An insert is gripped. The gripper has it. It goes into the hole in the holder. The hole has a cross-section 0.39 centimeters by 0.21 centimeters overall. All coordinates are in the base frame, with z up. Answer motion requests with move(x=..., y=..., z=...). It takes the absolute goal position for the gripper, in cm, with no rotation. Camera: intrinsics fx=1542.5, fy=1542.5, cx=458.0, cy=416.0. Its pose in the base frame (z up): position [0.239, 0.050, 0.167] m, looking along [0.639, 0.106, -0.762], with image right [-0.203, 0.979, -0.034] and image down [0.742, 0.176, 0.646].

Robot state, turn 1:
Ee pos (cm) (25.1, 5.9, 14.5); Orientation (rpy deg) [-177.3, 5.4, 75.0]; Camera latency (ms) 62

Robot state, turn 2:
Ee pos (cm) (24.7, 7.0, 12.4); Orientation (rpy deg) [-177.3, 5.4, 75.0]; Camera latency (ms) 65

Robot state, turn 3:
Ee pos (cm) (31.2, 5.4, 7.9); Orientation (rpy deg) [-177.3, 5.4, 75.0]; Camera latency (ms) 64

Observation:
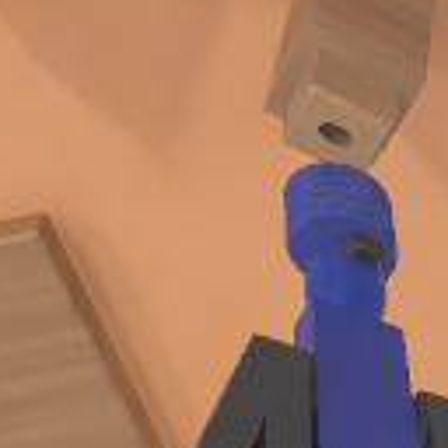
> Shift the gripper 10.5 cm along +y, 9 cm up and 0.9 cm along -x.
move(x=30.3, y=15.9, z=16.9)
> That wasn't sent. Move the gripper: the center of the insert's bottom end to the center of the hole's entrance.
move(x=31.4, y=5.4, z=7.0)
